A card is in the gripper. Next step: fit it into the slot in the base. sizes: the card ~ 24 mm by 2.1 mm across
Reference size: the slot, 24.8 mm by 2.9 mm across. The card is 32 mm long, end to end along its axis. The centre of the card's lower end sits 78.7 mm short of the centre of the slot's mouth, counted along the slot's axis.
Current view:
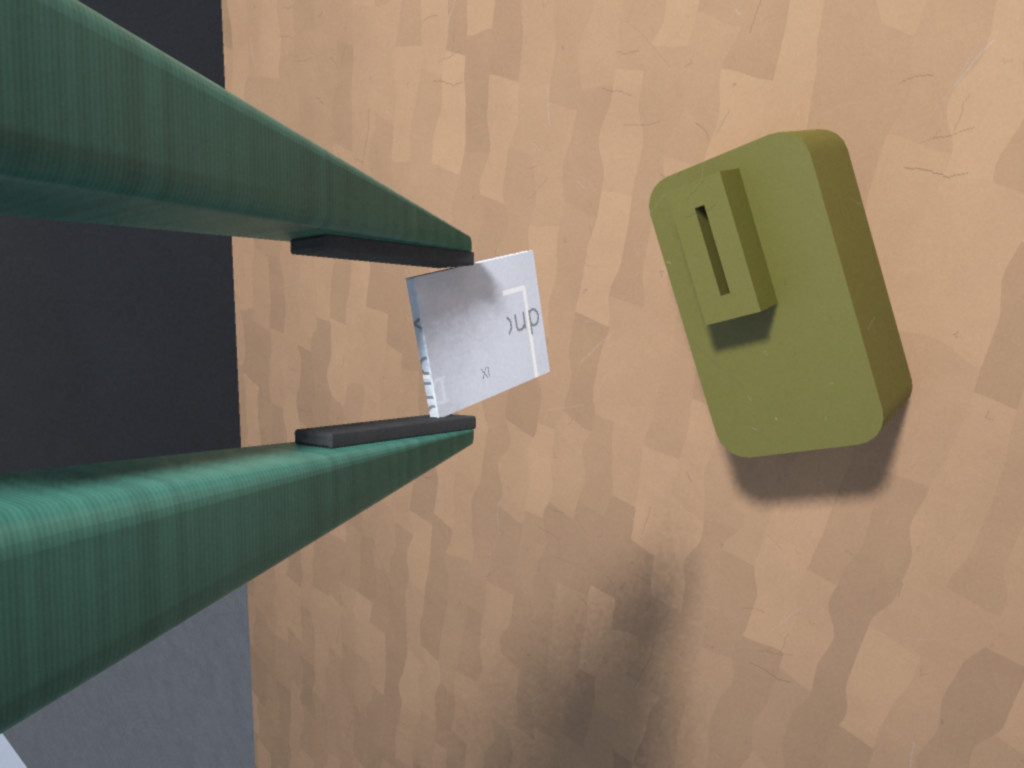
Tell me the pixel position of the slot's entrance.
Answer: (712, 250)
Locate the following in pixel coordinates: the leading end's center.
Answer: (537, 311)
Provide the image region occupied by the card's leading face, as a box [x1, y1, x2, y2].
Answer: [525, 250, 550, 371]
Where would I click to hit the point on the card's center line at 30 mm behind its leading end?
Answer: (430, 347)
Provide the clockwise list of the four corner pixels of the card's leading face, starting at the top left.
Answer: (525, 251), (533, 250), (550, 371), (542, 371)
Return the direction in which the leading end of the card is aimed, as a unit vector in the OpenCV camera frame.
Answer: [0.63, -0.26, 0.73]
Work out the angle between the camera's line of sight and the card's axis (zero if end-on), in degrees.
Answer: 39 degrees
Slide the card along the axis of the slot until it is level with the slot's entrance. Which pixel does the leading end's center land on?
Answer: (713, 254)
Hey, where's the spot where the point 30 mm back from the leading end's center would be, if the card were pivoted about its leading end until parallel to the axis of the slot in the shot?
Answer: (430, 347)
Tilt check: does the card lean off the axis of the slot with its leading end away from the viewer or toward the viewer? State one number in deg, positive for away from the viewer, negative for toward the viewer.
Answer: 0
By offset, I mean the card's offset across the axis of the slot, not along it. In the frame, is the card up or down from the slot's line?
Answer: It's down from the line in the frame.
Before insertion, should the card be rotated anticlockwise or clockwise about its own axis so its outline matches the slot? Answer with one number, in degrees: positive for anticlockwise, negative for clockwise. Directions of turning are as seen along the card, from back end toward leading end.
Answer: 12
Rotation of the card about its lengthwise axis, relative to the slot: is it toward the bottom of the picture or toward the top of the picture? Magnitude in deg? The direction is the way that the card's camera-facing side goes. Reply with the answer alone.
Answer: Down, 12 degrees
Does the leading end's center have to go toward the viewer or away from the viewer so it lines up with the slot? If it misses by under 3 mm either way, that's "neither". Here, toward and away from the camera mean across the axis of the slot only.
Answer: neither
